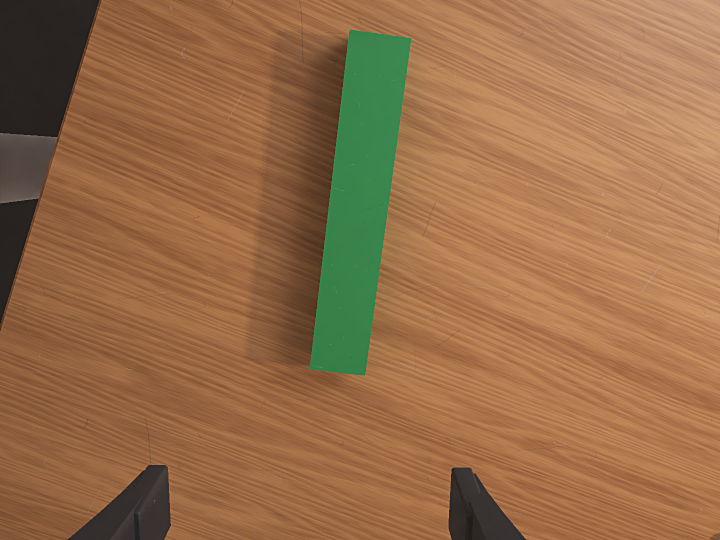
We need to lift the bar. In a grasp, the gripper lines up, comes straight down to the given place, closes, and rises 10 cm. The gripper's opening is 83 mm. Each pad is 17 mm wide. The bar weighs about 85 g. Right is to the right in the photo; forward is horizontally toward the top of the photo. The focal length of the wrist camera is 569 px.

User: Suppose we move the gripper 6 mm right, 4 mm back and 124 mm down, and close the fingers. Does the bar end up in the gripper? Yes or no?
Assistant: Yes

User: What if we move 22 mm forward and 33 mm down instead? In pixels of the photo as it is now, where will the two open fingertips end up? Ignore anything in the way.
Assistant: (195, 382) and (435, 385)

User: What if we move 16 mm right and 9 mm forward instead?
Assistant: (222, 467) and (504, 469)

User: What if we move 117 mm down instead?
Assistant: (242, 358) and (409, 360)

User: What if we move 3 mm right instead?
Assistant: (178, 495) and (457, 497)

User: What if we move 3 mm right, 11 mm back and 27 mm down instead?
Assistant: (203, 478) and (442, 480)
